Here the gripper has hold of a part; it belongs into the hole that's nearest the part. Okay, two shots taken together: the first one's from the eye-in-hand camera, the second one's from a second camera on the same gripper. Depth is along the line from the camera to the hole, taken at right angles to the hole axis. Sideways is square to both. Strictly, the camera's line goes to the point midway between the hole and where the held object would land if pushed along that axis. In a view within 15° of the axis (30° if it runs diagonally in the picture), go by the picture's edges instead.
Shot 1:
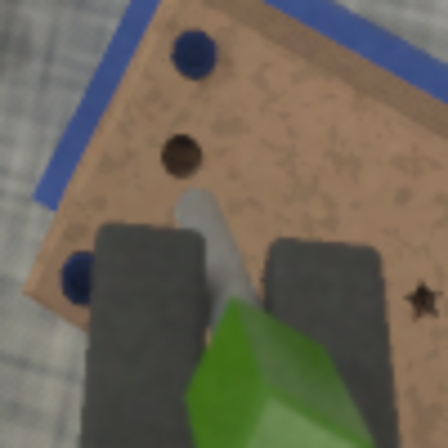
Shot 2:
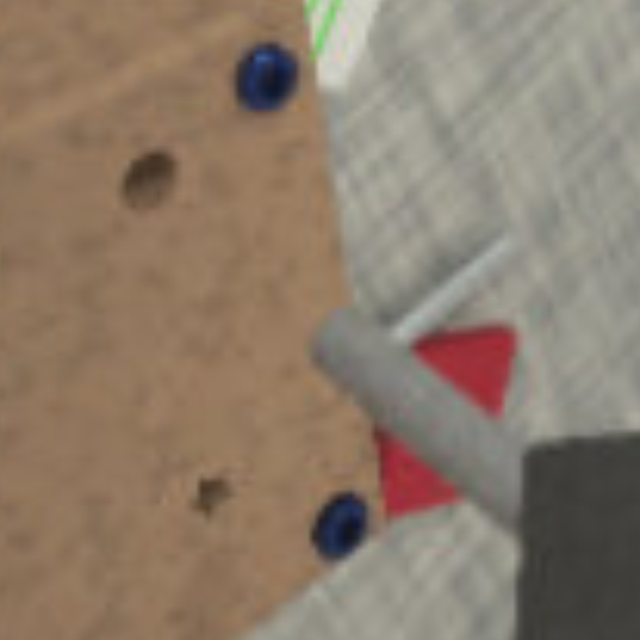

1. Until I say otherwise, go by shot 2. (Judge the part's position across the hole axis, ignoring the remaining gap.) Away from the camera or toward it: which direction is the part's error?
Away from the camera.
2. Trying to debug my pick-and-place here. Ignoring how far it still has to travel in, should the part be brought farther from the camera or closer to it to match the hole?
Closer
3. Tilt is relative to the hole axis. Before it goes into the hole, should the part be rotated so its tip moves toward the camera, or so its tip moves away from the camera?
It should be rotated so its tip moves away from the camera.
